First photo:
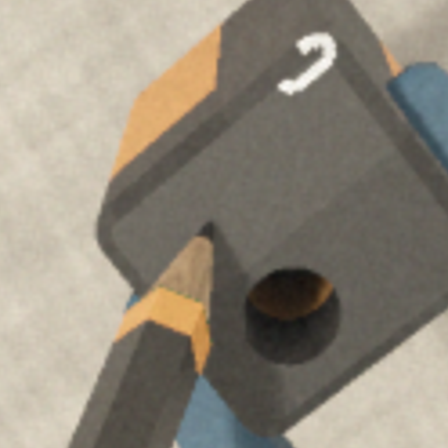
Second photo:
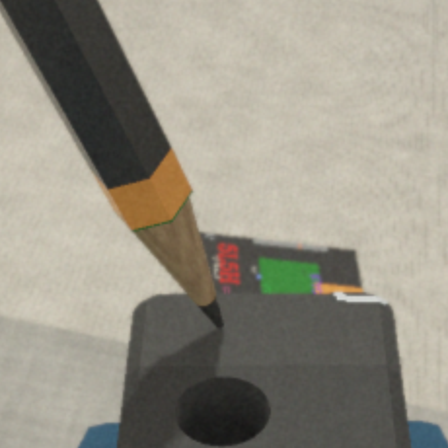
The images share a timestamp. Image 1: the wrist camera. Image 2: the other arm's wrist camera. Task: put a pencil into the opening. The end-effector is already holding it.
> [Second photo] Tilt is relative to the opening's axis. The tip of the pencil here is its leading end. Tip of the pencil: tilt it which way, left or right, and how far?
18° to the left

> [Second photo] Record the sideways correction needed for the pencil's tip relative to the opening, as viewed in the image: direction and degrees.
Left, 18°

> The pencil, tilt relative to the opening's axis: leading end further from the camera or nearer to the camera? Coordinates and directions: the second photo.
Further

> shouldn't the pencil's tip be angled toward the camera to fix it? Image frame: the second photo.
yes

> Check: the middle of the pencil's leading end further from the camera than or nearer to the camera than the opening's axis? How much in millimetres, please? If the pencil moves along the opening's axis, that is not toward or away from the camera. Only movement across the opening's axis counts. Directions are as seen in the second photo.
13.9 mm further

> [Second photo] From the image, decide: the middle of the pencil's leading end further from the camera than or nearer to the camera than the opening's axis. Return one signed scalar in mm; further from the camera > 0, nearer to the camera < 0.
13.9
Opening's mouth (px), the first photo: (291, 316)
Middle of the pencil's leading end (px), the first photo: (210, 224)
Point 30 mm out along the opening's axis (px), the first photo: (295, 389)
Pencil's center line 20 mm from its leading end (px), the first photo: (173, 316)
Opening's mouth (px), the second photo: (222, 410)
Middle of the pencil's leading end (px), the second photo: (220, 325)
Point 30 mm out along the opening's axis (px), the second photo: (214, 200)
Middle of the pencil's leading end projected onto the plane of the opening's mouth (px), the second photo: (220, 328)
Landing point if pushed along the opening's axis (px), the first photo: (210, 223)

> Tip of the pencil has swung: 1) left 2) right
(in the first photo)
2

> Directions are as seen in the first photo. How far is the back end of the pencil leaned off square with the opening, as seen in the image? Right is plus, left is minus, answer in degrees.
-9°

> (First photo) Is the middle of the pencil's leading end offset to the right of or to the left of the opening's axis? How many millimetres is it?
9.7 mm left

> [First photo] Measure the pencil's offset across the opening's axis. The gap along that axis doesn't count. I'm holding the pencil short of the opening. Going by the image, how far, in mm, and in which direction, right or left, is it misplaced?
9.7 mm, left
